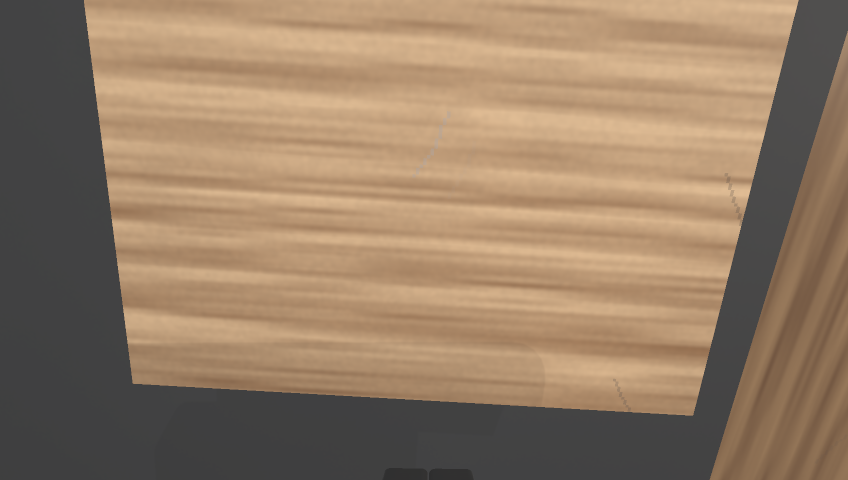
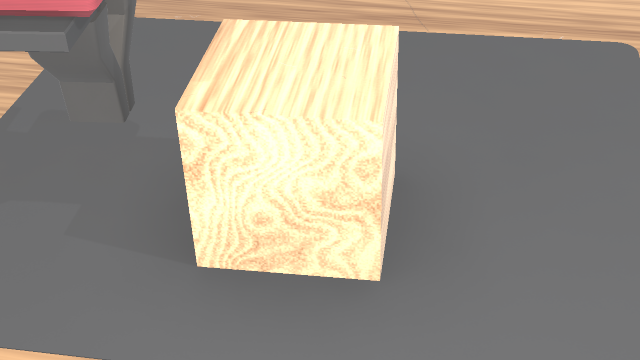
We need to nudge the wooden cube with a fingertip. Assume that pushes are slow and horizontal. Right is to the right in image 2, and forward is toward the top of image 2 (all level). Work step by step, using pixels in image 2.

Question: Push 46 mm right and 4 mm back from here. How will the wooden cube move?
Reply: Center of mass: (299, 145)
Path: (102, 111) to (238, 115)
The line of the push goes through the center of mass.
That leaves almost no lever to turn it.
Answer: It slides along with almost no turn.
